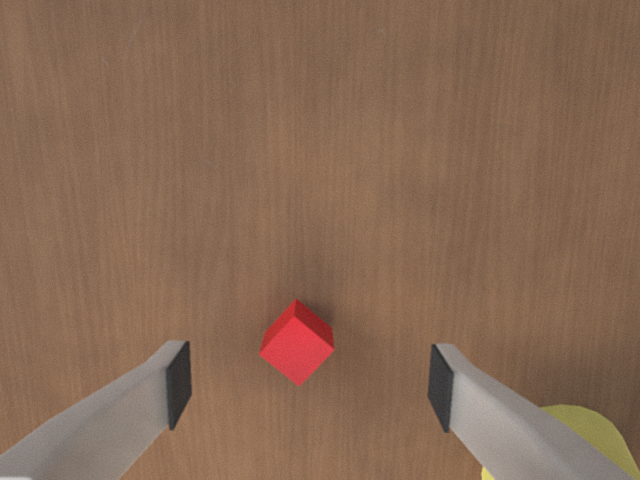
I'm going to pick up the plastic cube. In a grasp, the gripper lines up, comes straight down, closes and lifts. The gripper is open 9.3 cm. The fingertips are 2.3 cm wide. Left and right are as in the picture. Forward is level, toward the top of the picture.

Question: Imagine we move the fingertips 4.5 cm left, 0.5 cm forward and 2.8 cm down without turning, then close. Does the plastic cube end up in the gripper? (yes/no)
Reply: no

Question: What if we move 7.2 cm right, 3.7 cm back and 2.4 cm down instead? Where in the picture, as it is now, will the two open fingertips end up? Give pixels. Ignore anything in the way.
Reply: [366, 415] and [564, 417]
